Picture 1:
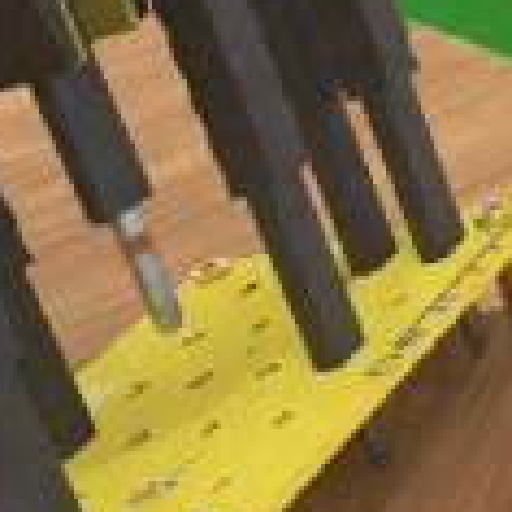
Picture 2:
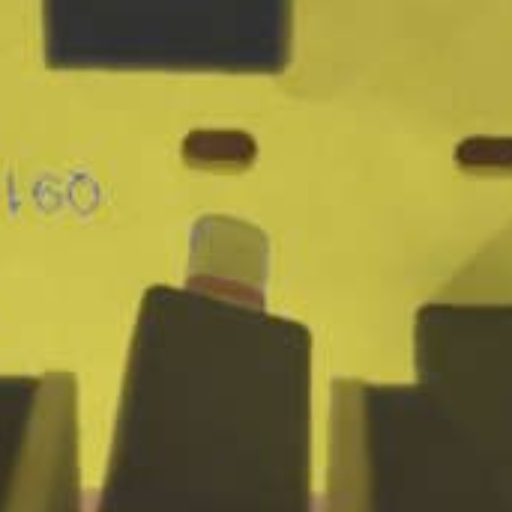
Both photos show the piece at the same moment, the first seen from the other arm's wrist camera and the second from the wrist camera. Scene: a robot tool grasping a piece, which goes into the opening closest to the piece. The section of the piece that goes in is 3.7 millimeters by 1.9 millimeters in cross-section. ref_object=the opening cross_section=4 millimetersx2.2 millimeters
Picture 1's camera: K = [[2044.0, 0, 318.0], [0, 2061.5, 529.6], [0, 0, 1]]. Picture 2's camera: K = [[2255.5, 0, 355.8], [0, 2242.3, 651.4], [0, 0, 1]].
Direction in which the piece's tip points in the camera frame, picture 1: [0.36, 0.85, 0.38]

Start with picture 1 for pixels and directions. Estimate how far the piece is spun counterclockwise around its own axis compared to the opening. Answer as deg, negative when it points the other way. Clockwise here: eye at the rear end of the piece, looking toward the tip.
-15

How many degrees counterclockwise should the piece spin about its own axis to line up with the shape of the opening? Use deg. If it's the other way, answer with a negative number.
15
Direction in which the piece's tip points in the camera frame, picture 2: [-0.02, -0.50, 0.86]

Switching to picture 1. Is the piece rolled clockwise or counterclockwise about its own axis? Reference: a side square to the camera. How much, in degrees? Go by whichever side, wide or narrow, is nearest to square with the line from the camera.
Unclear from this view: probably between 9° clockwise and 50° counterclockwise. A closer look or another angle would help.

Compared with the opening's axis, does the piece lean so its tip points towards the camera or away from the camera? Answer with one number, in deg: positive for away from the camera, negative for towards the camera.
0
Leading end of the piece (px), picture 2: (231, 228)
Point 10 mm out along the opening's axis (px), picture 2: (211, 215)
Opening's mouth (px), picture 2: (218, 151)
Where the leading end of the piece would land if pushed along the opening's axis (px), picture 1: (213, 423)
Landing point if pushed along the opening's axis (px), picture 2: (238, 152)

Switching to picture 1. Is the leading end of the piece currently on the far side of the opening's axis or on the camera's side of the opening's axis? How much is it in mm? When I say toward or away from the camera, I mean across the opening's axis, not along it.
Far side, 0.7 mm
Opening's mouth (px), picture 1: (209, 428)
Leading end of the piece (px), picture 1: (173, 330)
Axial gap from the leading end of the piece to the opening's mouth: 11.6 mm
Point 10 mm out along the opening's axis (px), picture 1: (174, 347)
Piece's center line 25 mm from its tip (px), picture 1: (80, 114)
